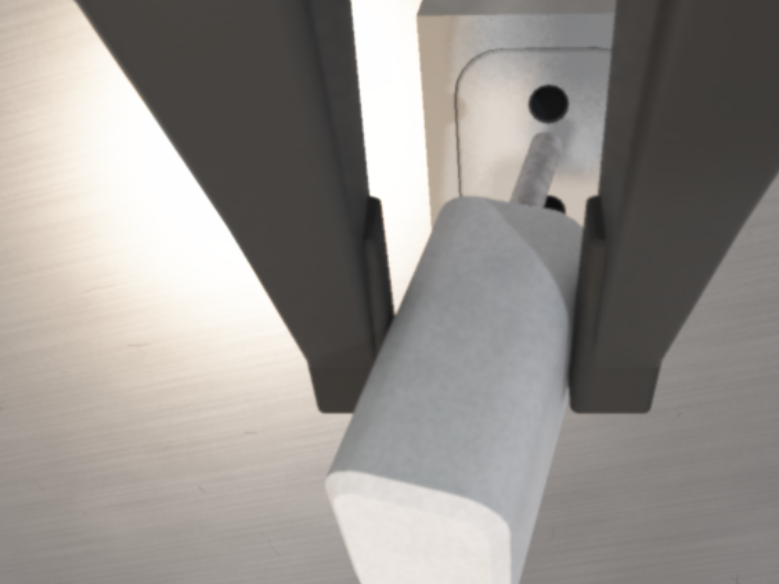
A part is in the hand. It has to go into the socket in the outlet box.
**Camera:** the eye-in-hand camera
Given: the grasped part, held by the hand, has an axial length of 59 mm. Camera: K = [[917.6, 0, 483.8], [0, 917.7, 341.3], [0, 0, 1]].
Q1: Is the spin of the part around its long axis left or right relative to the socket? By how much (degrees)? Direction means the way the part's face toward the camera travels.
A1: 3 degrees right
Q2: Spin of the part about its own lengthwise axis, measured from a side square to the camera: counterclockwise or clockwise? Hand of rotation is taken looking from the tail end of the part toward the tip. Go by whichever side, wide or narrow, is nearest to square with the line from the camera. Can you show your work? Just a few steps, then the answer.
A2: Across its tip, its midline runs from [532, 191] to [560, 195]
Square to the camera, that would run from [532, 188] to [560, 198]
So it's rolled about 12° counterclockwise
Answer: Counterclockwise
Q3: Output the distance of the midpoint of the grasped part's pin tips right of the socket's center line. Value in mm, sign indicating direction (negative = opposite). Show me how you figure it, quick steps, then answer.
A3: Tip at [546, 193], socket at [547, 160]
Gap along the axis ≈ 19.7 mm
Pushed straight in, it lands at [546, 136]
Its miss has a component of 1.6 px left
Scale that way ≈ 6.19 px/mm
Offset = 1.6 / 6.19 = 0.3 mm
Answer: -0.3
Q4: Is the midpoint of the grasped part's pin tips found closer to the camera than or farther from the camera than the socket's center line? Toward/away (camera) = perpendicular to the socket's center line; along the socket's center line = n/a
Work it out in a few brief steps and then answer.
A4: Tip at [546, 193], socket at [547, 160]
Gap along the axis ≈ 19.7 mm
Pushed straight in, it lands at [546, 136]
Its miss has a component of 23.6 px closer to the camera
Scale that way ≈ 5.74 px/mm
Offset = 23.6 / 5.74 = 4.1 mm
Answer: Closer
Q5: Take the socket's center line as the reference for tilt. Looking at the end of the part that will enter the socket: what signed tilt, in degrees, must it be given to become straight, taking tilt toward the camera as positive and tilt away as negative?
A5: -16°
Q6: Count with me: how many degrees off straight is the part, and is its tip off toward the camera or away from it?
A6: 16 degrees, toward the camera.
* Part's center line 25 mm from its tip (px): [501, 327]
